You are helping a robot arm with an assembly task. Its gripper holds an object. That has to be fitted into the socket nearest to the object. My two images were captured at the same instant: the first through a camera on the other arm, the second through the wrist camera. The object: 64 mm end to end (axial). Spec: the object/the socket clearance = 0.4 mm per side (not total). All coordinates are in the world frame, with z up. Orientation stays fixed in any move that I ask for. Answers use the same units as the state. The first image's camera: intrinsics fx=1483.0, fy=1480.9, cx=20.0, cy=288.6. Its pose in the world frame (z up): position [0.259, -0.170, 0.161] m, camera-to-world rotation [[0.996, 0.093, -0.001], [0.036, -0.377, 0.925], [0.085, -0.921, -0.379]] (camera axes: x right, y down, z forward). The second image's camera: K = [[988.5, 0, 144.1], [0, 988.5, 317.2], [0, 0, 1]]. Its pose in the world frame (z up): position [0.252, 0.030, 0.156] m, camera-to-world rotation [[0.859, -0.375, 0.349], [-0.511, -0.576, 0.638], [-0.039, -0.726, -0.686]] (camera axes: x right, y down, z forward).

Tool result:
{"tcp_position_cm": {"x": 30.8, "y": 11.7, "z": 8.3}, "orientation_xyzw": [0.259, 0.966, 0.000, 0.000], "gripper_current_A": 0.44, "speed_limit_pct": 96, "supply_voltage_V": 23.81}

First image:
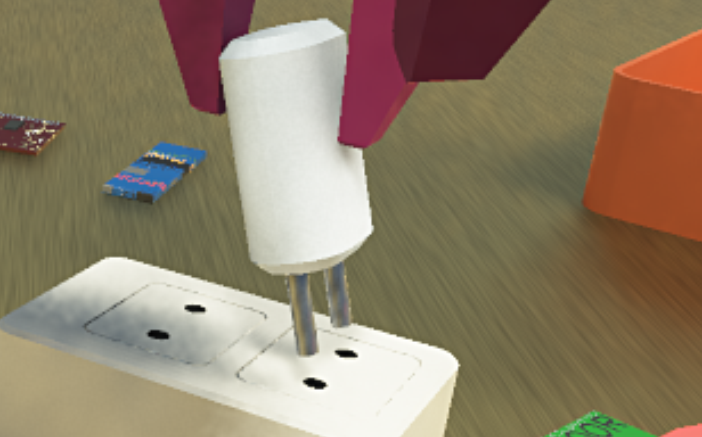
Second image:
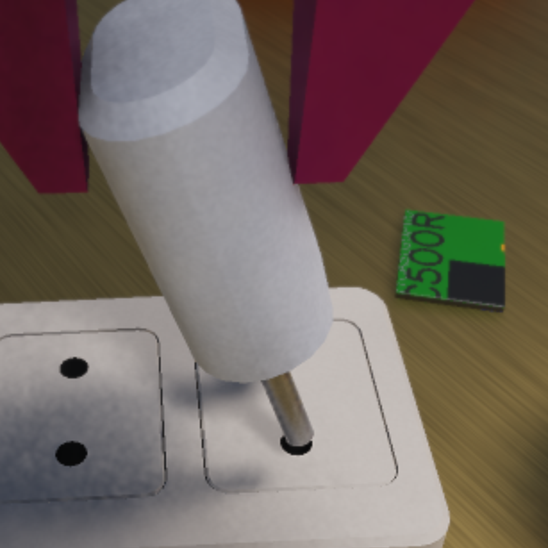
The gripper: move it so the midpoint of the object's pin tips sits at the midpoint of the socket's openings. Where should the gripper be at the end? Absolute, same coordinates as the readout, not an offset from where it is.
{"x": 31.1, "y": 12.2, "z": 7.5}

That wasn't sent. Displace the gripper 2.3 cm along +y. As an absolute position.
{"x": 30.8, "y": 14.0, "z": 8.3}
